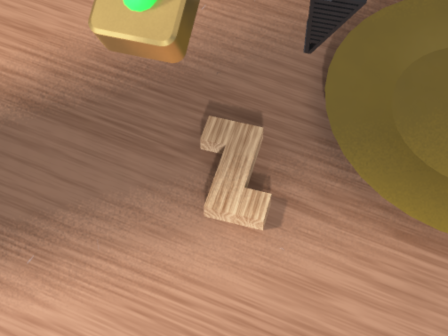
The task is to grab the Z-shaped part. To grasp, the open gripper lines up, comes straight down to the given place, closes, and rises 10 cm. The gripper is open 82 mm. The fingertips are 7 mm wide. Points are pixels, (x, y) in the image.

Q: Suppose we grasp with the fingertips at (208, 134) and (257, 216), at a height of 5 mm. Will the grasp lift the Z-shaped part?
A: No.
